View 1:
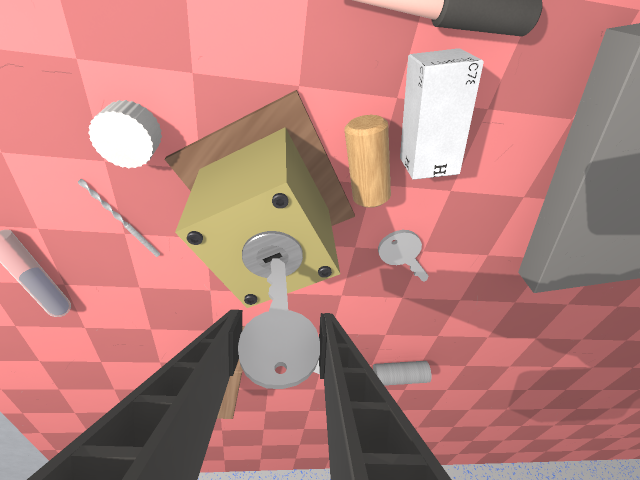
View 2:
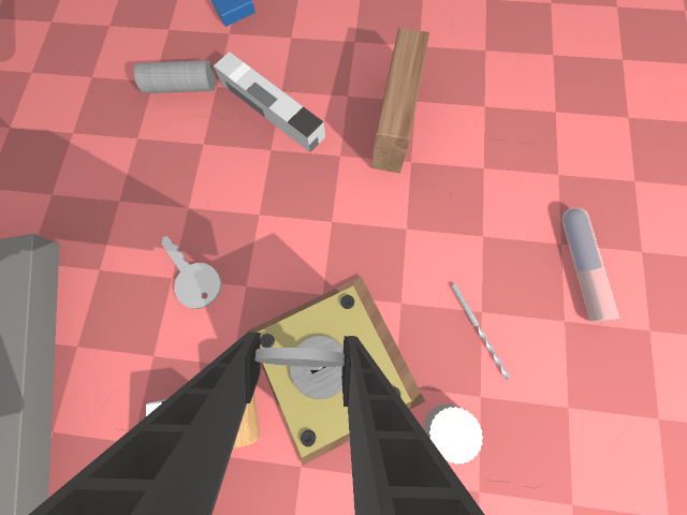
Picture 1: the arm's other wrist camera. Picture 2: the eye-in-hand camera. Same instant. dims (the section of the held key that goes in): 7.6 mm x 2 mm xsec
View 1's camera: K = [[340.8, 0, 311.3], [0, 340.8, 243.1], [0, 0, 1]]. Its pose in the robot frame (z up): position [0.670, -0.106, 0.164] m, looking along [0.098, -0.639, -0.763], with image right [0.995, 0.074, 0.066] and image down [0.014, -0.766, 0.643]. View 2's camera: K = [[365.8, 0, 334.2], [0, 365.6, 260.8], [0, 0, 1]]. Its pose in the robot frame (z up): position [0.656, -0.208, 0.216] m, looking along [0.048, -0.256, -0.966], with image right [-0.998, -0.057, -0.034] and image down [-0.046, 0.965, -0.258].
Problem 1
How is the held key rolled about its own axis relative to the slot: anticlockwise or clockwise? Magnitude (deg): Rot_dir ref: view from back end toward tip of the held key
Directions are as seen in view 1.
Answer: Clockwise, 28°
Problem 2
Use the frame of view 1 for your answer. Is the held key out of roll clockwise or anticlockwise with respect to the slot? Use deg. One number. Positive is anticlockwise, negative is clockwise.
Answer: -28
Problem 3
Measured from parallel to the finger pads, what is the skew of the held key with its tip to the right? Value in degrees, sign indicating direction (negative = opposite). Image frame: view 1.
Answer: -7
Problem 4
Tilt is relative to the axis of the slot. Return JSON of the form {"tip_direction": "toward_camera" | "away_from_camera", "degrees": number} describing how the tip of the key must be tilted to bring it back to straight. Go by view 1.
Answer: {"tip_direction": "away_from_camera", "degrees": 5}
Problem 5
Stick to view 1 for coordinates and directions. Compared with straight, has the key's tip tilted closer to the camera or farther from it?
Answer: Closer to the camera.
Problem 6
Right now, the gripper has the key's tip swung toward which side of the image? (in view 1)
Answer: Left
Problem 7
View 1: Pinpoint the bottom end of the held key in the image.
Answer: [275, 260]
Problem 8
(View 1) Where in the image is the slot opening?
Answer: [272, 257]
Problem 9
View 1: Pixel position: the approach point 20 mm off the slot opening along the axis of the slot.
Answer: [271, 293]
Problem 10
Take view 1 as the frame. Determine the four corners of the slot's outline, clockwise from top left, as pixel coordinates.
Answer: [262, 259], [279, 252], [282, 256], [265, 263]
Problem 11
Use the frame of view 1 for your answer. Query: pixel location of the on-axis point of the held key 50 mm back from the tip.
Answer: [281, 377]
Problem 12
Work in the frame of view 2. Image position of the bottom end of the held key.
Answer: [316, 367]
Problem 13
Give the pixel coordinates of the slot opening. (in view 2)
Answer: [319, 366]
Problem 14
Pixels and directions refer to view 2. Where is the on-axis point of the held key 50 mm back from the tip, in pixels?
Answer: [294, 354]
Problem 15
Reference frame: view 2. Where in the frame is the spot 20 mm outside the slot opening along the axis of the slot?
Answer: [315, 367]
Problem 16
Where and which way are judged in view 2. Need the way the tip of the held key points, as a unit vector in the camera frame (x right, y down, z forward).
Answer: [0.08, 0.35, 0.93]
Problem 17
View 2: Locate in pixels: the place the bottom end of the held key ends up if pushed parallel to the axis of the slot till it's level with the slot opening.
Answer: [316, 367]
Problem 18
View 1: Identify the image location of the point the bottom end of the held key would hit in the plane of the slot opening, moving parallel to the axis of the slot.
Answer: [275, 257]
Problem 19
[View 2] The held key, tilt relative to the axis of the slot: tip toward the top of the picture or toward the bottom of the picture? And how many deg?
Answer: Down, 5°
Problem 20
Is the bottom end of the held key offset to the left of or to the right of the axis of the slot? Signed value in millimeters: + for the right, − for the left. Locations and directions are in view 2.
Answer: -1
